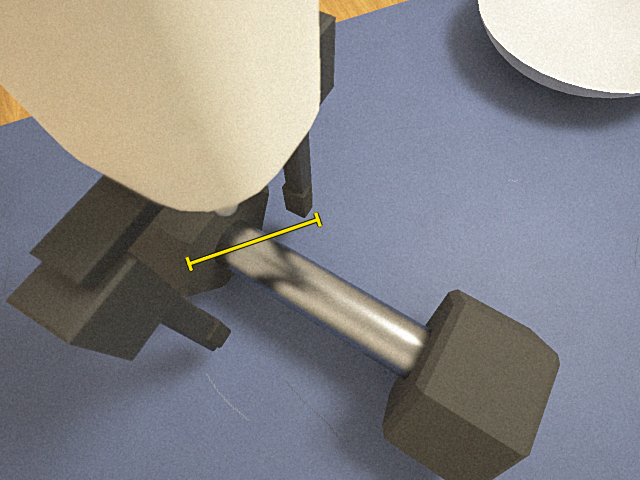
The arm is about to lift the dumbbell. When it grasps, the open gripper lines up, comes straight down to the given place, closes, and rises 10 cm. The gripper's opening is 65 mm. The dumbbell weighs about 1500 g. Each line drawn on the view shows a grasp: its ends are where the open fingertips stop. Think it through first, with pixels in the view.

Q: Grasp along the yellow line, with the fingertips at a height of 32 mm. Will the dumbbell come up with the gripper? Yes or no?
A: Open fingertips: (189, 263) and (317, 219)
Way in: a finger hits the dumbbell at (160, 226).
Answer: No
